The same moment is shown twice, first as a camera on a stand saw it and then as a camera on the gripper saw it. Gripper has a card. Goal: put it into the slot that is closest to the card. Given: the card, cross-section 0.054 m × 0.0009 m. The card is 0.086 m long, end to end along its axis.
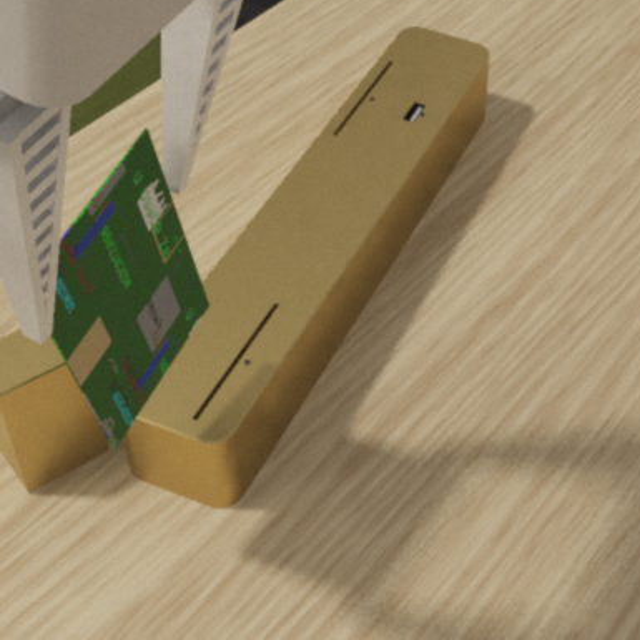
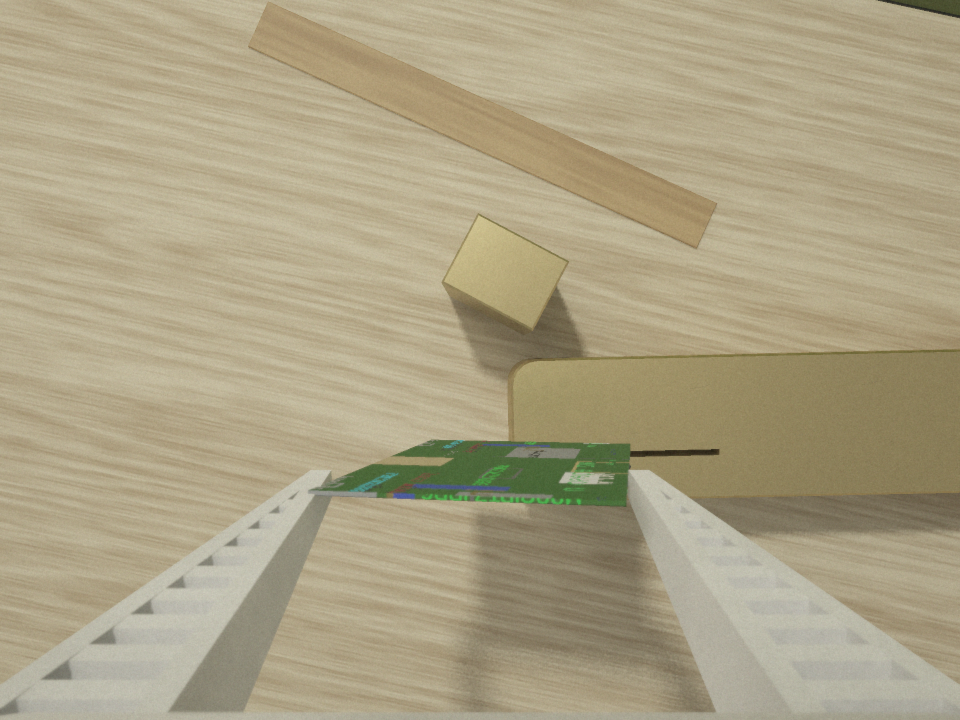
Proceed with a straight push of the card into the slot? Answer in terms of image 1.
No. Tilt the card's back end 7 deg right and 8 deg away from the camera, pivoting on its leading end. Move the card 23.2 mm right and 20.4 mm away from the camera. Then guide it straight in.
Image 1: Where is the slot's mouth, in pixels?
(237, 359)
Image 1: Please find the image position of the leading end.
(163, 374)
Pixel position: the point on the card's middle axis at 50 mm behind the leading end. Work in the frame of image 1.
(123, 283)
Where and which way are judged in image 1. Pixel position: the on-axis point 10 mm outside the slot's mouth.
(235, 339)
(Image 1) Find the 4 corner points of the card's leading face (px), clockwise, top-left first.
(205, 308), (207, 309), (118, 445), (115, 444)
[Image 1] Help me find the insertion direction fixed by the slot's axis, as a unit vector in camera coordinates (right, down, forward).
[-0.08, 0.71, 0.70]
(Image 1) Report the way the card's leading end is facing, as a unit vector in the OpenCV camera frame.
[-0.01, 0.58, 0.81]
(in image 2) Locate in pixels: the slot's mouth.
(626, 454)
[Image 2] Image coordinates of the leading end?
(528, 443)
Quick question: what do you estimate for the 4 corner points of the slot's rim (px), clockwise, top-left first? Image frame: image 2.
(536, 453), (717, 449), (717, 455), (536, 459)
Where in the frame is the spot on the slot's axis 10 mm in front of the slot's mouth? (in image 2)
(633, 458)
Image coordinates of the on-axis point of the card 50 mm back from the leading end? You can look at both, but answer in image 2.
(497, 468)
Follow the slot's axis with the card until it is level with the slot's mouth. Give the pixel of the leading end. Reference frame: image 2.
(524, 434)
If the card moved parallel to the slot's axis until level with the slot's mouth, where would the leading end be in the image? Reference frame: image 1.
(171, 419)
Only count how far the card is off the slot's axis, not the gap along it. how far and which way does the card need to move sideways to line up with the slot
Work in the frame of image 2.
30.4 mm right
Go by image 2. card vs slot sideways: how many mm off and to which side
30.4 mm, left
